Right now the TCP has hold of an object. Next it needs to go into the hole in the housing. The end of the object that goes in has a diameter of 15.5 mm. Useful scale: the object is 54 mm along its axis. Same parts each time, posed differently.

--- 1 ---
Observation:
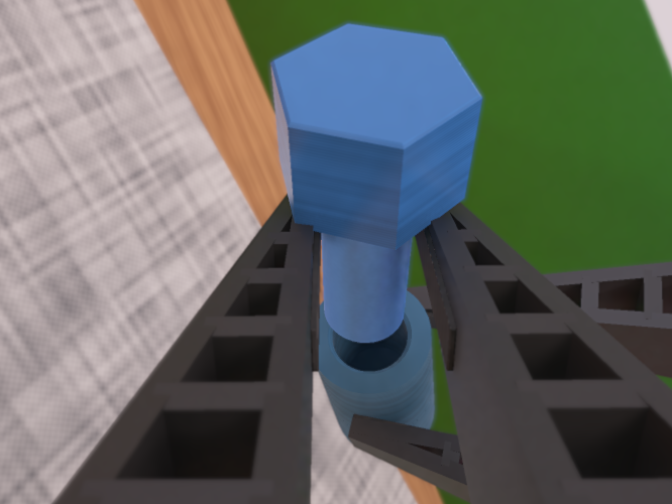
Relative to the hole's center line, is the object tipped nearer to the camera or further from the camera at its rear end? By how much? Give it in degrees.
6° further
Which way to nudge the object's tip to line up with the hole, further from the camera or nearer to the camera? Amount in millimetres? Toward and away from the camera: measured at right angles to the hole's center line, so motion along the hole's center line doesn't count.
0.0 mm
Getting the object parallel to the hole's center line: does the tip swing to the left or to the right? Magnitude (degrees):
8° right

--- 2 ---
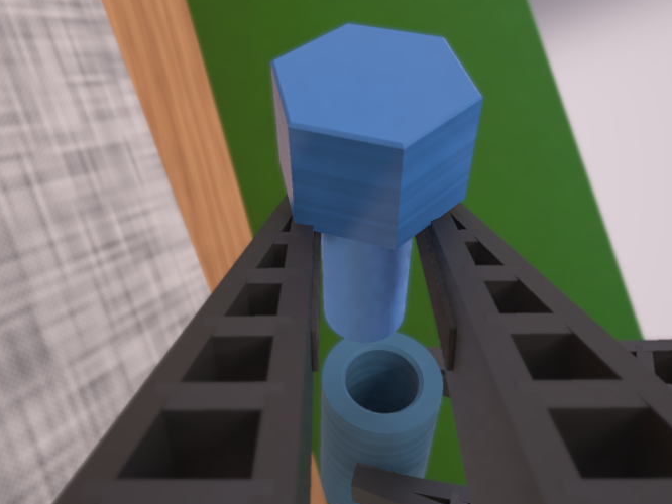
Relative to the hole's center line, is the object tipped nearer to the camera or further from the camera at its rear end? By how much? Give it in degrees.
5° nearer
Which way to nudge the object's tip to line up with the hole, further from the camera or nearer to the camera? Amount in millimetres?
1.1 mm nearer
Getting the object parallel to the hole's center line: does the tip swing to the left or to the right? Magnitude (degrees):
1° left

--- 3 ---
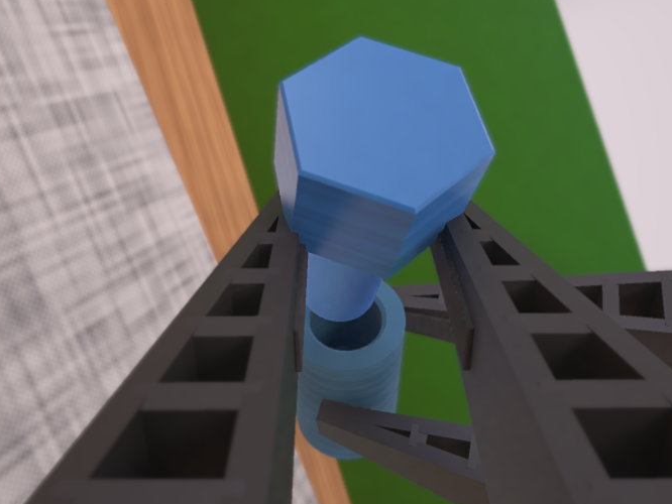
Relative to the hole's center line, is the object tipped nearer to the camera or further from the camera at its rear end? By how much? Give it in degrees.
13° nearer
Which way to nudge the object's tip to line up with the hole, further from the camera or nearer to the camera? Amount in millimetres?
0.6 mm further
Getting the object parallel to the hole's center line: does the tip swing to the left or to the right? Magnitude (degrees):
7° right

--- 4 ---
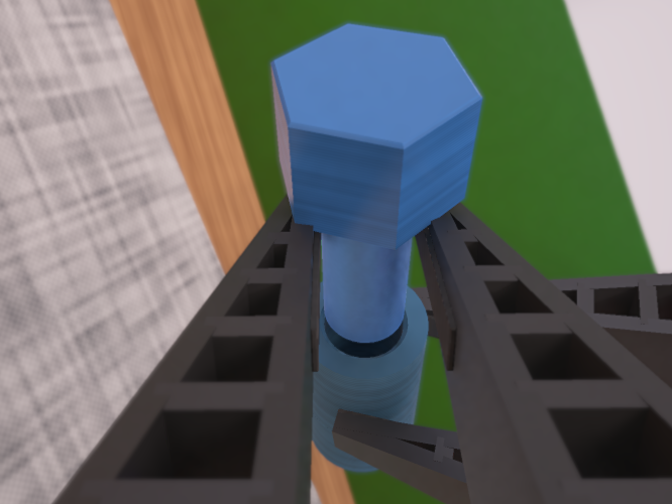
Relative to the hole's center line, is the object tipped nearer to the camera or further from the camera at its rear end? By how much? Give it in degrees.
0°
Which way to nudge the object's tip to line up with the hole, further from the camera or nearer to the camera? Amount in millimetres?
0.0 mm
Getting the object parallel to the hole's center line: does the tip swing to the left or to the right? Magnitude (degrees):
0°

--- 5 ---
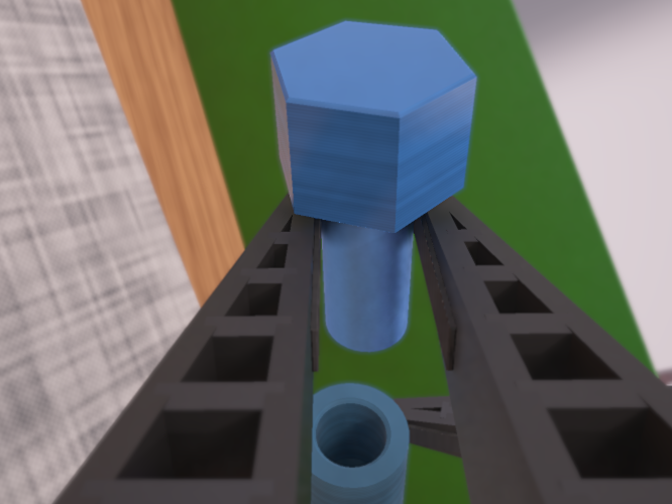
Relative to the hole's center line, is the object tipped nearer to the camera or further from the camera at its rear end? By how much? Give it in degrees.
0°
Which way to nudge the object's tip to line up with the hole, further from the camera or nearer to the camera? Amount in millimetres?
1.5 mm nearer
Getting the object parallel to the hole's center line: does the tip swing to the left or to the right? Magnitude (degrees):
1° left

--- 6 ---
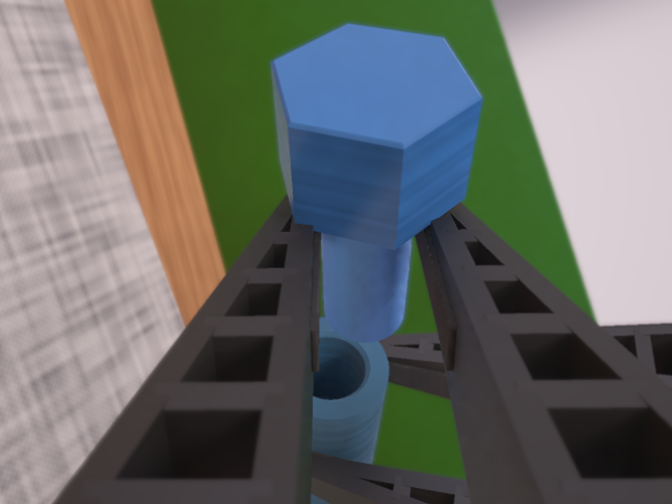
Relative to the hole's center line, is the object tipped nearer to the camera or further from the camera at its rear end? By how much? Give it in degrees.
5° nearer
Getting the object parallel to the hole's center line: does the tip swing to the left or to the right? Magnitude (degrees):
3° left

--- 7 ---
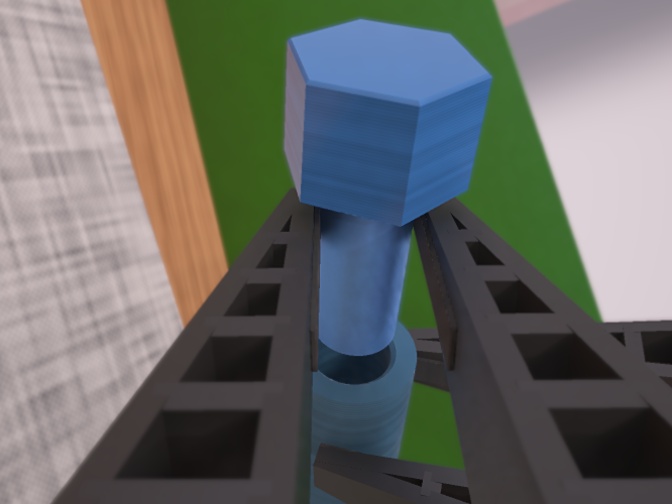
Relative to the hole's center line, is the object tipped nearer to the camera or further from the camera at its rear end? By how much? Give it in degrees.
0°
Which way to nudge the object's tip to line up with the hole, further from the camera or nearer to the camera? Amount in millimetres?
0.0 mm
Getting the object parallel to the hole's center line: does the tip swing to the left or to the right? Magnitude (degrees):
0°
